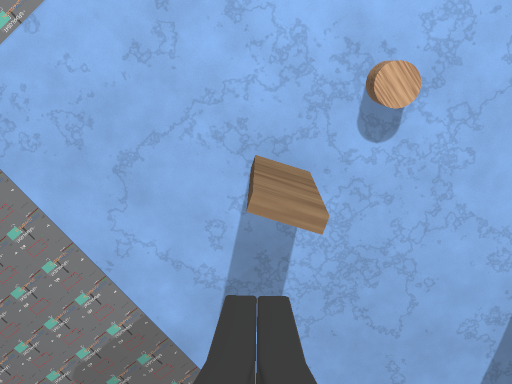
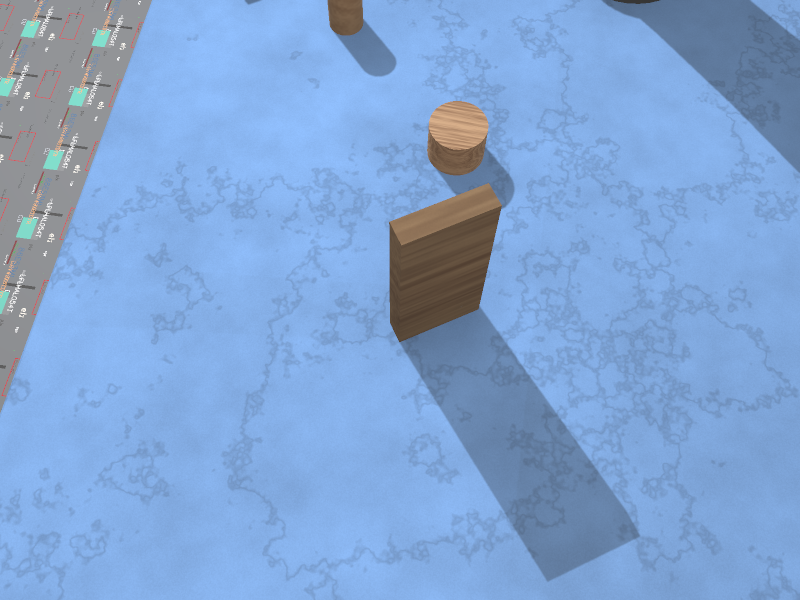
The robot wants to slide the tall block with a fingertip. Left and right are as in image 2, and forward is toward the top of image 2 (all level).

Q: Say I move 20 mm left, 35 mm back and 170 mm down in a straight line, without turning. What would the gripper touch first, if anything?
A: Nothing
